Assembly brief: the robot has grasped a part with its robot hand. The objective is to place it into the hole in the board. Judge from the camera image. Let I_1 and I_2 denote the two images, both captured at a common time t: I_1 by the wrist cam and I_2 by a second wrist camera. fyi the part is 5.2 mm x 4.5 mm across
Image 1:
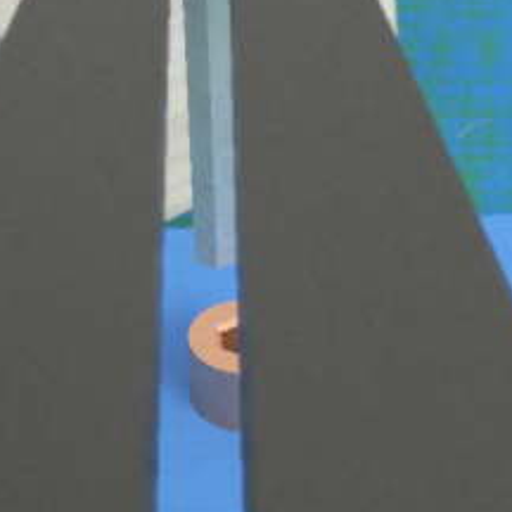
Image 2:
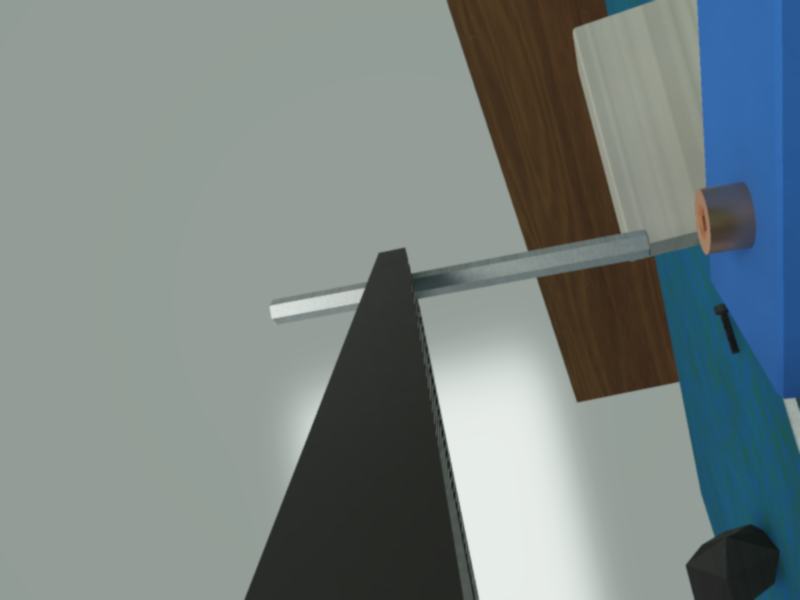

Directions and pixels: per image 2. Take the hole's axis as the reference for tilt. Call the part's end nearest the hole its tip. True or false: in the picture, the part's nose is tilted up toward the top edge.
True
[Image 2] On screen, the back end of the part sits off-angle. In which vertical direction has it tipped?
Down
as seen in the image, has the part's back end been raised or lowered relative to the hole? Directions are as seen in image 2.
it's been lowered.
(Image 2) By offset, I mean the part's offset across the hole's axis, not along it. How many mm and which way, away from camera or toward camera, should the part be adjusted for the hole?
1.8 mm toward the camera.
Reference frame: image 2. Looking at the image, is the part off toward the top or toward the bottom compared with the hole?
It's off toward the bottom of the image.
